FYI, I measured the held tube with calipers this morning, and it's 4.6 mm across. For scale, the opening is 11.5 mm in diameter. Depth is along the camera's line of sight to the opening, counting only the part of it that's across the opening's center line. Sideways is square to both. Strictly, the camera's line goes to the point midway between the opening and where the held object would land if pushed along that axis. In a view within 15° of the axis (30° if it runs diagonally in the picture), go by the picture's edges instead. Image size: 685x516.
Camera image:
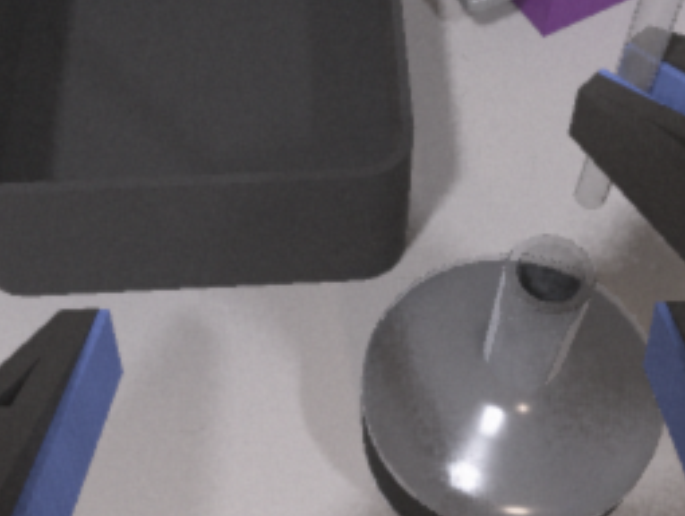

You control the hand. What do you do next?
It's lined up and straight, so guide it straight in.
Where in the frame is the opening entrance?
(550, 272)
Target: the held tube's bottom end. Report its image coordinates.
(589, 196)
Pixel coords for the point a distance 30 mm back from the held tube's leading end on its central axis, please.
(645, 44)
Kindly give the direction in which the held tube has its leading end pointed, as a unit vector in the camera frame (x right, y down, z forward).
[-0.02, 0.46, 0.89]
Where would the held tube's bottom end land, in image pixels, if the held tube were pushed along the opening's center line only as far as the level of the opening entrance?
(561, 275)
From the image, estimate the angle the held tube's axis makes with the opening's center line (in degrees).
0°
